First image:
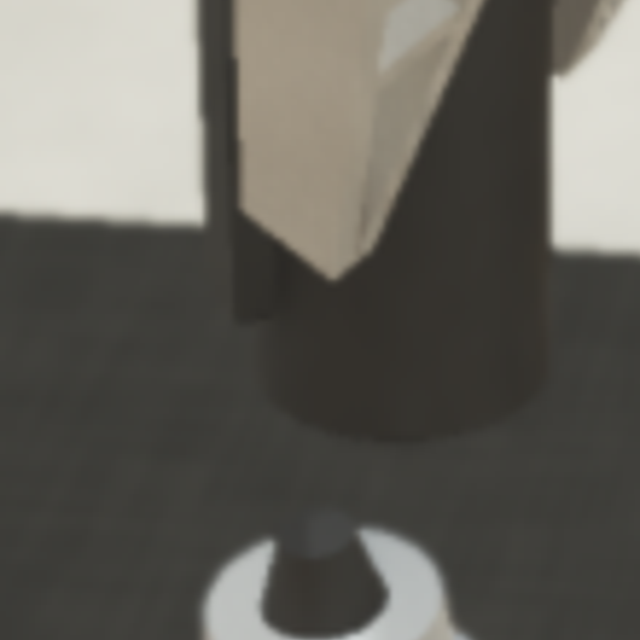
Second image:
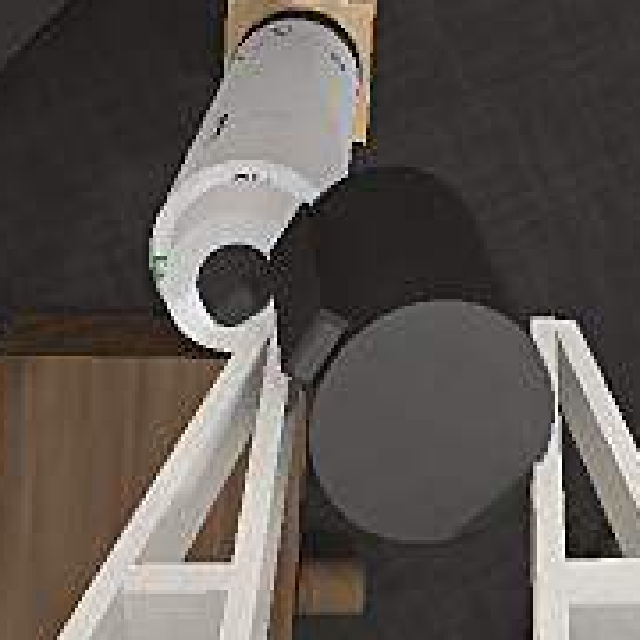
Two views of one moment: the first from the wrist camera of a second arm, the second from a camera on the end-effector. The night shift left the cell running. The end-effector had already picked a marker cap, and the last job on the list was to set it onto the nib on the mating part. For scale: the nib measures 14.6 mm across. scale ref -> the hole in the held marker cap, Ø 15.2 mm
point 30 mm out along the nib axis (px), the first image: (258, 77)
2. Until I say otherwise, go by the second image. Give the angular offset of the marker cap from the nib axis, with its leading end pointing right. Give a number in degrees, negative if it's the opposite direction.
-7
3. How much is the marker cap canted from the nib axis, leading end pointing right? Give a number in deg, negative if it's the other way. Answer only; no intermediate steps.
-7
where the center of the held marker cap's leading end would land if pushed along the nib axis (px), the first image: (404, 383)
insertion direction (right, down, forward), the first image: [0.00, 0.82, 0.58]
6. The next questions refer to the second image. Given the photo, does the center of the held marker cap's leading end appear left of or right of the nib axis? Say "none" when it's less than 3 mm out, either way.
right
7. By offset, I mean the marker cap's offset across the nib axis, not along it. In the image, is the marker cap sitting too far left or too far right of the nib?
Right
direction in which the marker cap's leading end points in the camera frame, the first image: [-0.06, 0.87, 0.49]
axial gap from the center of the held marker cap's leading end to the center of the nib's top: 1 mm
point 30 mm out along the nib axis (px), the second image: (180, 474)
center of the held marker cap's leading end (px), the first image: (402, 367)
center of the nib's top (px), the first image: (315, 533)
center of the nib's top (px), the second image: (230, 303)
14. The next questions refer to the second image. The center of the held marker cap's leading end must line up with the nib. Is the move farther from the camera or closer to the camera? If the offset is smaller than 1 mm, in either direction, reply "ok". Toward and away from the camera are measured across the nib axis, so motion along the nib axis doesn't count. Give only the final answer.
farther
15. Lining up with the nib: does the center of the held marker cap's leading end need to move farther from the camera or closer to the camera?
farther
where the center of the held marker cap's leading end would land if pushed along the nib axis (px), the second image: (385, 254)
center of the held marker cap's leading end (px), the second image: (385, 258)
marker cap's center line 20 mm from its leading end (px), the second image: (414, 354)
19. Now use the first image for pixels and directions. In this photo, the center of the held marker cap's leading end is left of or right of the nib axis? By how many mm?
6 mm right
